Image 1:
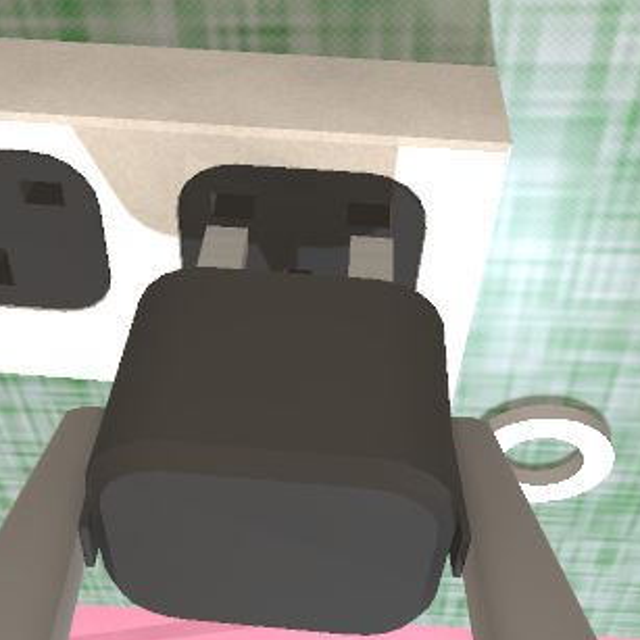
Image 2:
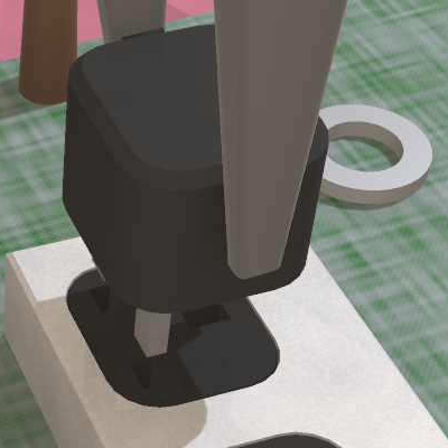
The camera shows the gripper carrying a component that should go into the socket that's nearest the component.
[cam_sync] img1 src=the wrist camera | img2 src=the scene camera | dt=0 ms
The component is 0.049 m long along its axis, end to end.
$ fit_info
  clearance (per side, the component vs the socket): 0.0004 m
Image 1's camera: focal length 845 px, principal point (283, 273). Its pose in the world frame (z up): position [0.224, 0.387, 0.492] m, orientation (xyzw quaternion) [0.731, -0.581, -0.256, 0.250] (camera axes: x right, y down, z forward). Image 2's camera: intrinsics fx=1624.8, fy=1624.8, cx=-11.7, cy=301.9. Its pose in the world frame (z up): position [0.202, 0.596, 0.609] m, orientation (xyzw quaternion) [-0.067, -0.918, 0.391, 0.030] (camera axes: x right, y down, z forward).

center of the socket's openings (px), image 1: (298, 255)
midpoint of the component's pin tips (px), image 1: (297, 285)
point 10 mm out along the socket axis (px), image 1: (294, 296)
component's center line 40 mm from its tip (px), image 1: (273, 499)
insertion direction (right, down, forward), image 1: [0.09, -0.66, 0.74]
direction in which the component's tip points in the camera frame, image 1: [0.09, -0.66, 0.74]
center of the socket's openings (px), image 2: (171, 324)
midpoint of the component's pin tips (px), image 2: (173, 296)
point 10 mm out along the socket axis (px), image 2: (175, 287)
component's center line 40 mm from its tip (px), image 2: (192, 133)
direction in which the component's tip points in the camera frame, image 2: [-0.01, 0.72, 0.69]
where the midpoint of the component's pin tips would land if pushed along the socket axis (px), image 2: (170, 323)
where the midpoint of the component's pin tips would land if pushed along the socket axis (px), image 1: (300, 255)
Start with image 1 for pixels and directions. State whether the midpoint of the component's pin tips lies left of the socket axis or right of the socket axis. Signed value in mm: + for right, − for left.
0.3
